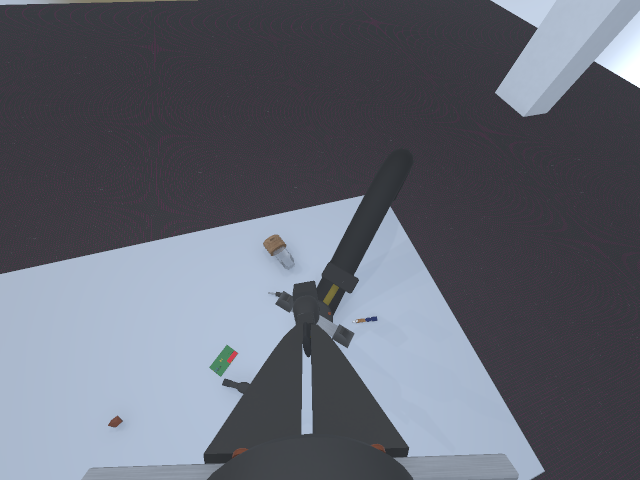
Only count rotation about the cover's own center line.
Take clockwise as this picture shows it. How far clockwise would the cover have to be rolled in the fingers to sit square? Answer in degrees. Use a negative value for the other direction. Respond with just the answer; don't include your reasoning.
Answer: 11
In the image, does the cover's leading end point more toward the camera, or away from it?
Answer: Away
